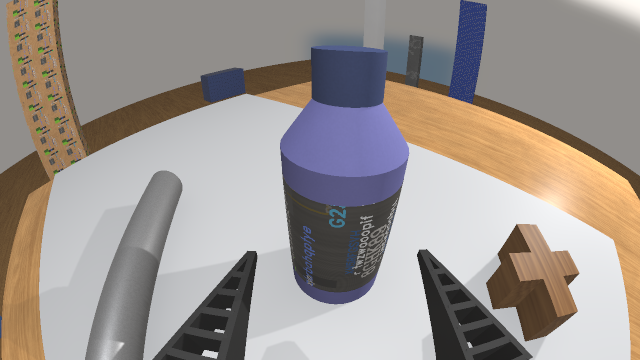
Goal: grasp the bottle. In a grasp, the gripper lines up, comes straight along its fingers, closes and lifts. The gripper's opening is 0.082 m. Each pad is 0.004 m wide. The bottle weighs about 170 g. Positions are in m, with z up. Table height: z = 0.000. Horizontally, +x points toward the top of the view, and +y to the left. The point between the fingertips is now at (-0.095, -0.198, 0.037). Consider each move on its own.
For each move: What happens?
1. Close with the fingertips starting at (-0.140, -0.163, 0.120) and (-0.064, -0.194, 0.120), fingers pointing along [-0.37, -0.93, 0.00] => A finger hits the bottle on the way in.
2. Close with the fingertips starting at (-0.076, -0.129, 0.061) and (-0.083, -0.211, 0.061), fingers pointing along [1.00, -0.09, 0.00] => A finger hits the bottle on the way in.
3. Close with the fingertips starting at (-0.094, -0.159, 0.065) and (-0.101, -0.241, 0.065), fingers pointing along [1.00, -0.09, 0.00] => A finger catches its edge, and pushes it aside.
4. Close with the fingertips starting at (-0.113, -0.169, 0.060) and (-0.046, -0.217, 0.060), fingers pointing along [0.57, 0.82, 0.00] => It's held firmly, and lifts cleanly.
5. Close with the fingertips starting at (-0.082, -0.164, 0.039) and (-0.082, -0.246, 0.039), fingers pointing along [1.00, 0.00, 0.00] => It's held firmly, and lifts cleanly.
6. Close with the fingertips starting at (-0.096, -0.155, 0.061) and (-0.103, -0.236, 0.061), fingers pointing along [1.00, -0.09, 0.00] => It slips out as the fingers close.
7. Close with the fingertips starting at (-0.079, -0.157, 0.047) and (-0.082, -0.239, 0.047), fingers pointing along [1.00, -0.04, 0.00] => It's held firmly, and lifts cleanly.
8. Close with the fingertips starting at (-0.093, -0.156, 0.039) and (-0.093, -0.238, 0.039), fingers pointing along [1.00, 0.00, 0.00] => It slips out as the fingers close.
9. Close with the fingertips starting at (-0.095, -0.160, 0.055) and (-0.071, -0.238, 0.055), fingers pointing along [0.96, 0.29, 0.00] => It's held firmly, and lifts cleanly.
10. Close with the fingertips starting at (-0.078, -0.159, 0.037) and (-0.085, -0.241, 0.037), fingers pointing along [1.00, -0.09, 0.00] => It's held firmly, and lifts cleanly.
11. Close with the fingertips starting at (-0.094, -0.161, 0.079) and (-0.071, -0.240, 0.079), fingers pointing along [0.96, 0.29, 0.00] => It's held firmly, and lifts cleanly.
